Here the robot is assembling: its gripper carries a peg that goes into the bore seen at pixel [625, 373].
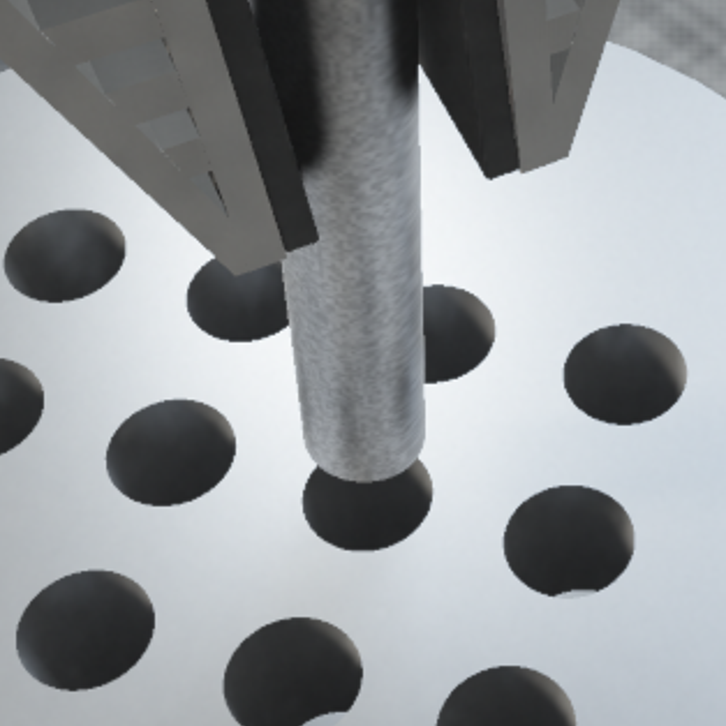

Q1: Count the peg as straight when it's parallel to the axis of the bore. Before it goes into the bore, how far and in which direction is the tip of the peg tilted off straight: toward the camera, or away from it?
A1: 2° toward the camera
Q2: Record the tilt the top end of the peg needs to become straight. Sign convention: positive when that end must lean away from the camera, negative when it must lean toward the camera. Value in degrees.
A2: -2°
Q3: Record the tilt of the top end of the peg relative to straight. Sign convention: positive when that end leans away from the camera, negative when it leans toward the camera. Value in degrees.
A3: 2°
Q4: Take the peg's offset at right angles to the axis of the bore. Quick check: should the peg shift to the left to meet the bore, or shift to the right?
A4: It should shift to the right.
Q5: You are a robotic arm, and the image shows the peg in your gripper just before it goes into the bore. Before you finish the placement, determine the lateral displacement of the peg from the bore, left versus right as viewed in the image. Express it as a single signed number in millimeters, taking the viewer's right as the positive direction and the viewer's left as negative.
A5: -22 mm
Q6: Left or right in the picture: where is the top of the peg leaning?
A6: Right
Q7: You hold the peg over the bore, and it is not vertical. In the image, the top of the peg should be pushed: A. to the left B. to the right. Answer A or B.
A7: A
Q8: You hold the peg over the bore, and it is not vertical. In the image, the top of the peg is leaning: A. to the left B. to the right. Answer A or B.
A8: B
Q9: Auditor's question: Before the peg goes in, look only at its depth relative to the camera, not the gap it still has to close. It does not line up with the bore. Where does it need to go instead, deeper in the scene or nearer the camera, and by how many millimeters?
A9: Deeper in the scene, 7 mm
